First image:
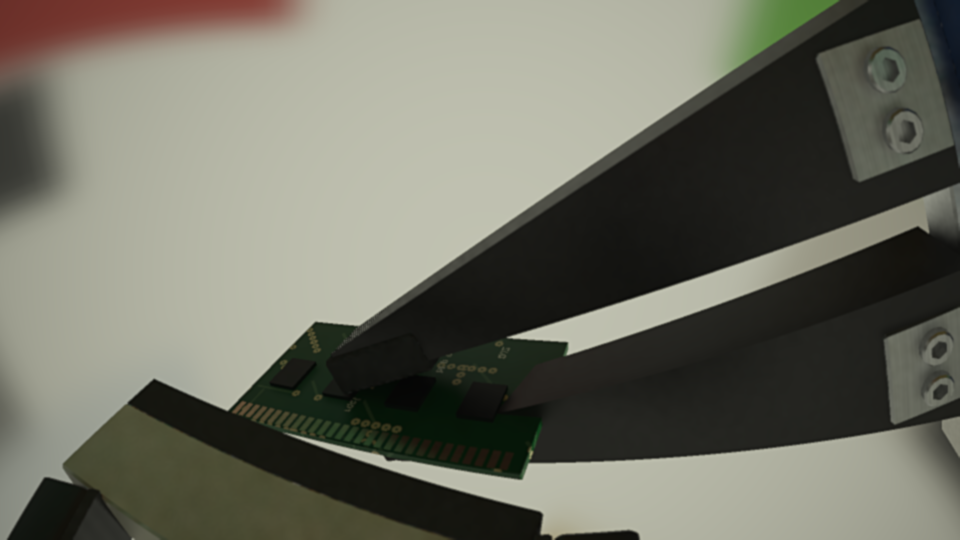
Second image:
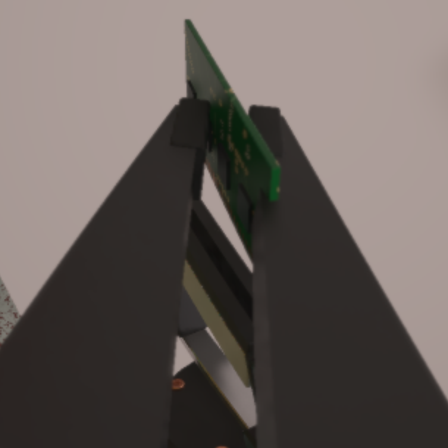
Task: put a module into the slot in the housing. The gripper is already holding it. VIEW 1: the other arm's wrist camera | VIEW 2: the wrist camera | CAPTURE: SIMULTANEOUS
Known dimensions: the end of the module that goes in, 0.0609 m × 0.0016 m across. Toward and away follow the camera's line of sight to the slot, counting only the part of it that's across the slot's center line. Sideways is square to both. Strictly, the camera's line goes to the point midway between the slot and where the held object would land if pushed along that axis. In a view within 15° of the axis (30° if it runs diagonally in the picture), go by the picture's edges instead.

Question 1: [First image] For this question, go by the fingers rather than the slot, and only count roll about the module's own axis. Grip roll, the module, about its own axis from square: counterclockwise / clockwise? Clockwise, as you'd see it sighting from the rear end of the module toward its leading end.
Counterclockwise
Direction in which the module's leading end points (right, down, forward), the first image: [-0.32, 0.47, -0.82]

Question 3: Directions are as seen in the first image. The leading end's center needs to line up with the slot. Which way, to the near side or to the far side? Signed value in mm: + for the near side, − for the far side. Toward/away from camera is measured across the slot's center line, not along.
5.9

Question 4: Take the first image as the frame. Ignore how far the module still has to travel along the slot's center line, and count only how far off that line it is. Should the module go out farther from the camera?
No
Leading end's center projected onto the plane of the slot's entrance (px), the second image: (222, 222)
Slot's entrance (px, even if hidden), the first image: (312, 464)
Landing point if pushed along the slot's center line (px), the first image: (318, 489)
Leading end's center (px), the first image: (349, 446)
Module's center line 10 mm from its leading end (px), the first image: (375, 408)
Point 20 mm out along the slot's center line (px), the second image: (198, 174)
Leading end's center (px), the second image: (222, 194)
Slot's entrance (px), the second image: (200, 231)
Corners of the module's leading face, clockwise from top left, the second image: (188, 127), (194, 126), (268, 283), (261, 285)
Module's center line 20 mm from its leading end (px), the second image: (221, 131)

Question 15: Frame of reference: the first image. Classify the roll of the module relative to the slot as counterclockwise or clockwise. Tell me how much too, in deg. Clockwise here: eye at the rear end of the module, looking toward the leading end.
Clockwise, 8.6°

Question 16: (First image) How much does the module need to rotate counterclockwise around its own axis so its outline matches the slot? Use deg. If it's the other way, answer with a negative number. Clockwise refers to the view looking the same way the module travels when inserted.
8.6

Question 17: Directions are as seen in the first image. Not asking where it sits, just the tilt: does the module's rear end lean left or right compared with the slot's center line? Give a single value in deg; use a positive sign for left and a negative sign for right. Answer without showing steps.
0.0
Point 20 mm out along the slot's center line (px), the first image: (373, 383)
